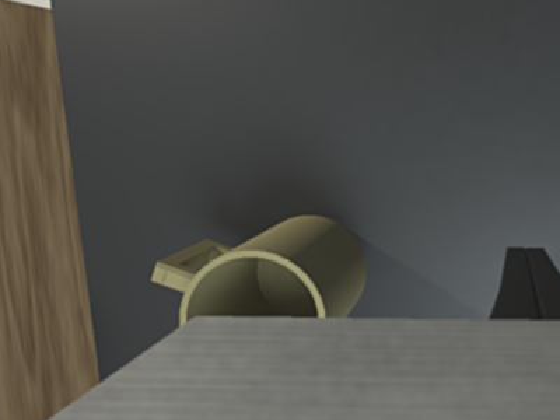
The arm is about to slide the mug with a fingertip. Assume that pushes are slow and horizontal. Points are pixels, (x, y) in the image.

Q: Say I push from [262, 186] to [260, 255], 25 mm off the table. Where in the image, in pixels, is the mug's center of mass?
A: [281, 285]

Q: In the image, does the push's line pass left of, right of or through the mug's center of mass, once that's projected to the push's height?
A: Left of it

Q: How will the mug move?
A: It slides, and turns counterclockwise by about 10° (seen from above).
